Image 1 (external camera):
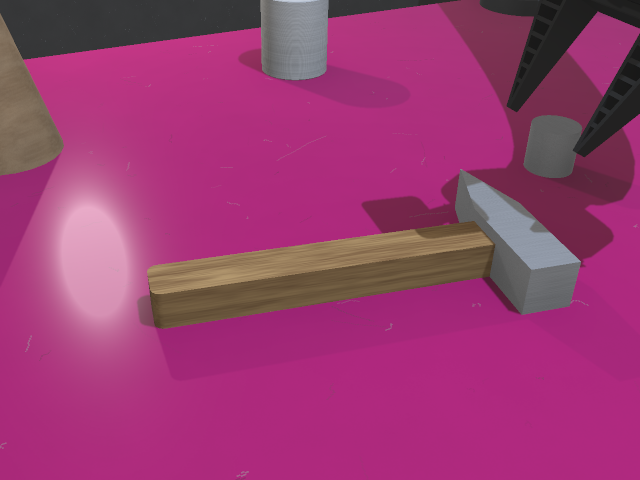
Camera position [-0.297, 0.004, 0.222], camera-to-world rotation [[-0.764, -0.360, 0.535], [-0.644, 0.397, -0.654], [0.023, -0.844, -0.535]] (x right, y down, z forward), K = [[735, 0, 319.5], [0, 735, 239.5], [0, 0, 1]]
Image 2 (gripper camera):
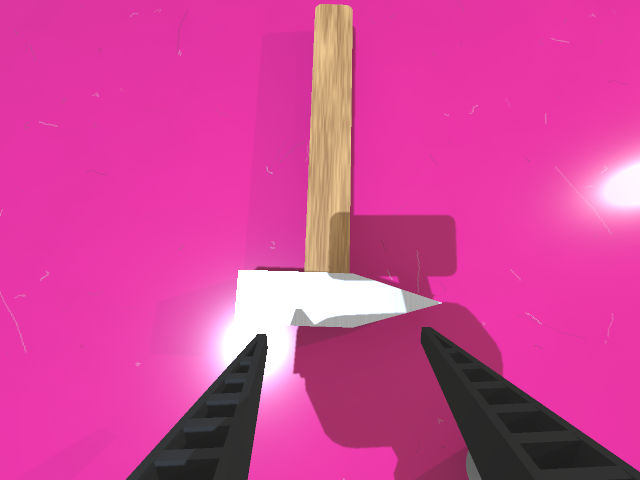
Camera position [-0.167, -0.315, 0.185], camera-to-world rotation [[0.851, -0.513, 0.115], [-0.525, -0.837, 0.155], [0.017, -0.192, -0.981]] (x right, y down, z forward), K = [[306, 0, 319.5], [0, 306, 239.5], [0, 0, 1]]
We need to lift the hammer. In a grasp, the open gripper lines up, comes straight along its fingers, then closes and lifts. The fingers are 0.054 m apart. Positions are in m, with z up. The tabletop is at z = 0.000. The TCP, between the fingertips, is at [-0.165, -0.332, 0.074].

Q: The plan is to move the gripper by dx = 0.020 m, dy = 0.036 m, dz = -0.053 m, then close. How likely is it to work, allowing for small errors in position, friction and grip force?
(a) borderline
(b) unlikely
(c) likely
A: a

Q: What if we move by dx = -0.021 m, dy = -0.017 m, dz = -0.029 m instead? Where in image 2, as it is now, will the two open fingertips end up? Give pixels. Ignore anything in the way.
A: [254, 394] and [381, 388]

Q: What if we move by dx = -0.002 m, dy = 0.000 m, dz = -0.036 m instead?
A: [275, 333] and [391, 329]

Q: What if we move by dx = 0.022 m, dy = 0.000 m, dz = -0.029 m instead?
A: [318, 305] and [438, 301]

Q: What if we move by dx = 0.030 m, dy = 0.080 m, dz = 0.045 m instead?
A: [186, 20] and [395, 16]

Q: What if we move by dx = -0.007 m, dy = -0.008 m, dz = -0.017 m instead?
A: [268, 361] and [404, 355]

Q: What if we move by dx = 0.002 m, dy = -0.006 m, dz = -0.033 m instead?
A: [288, 340] and [407, 336]

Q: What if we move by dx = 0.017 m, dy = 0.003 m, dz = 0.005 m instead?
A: [304, 305] and [461, 299]

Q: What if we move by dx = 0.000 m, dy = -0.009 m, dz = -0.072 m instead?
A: [294, 338] and [387, 334]
